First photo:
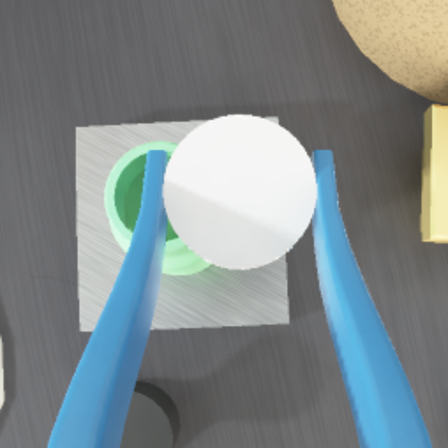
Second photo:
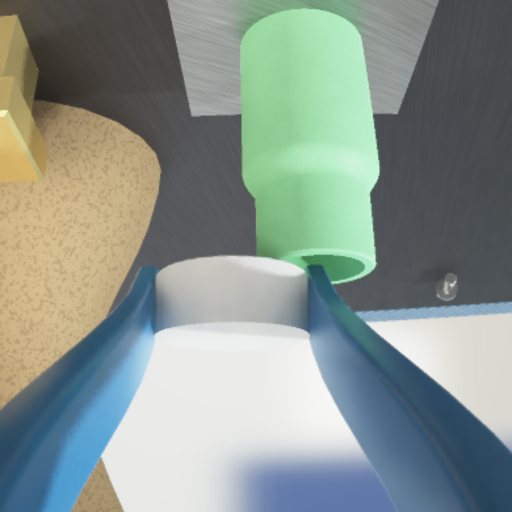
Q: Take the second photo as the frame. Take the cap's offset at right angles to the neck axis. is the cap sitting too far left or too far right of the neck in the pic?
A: too far left
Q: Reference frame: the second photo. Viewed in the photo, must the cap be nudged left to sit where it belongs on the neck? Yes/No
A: No
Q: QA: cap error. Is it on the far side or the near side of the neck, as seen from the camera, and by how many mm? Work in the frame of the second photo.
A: Near side, 2.1 mm
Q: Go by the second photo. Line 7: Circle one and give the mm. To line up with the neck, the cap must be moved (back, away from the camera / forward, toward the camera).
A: Back, away from the camera, 2.1 mm
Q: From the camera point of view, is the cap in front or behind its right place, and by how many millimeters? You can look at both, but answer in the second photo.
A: In front, 2.1 mm
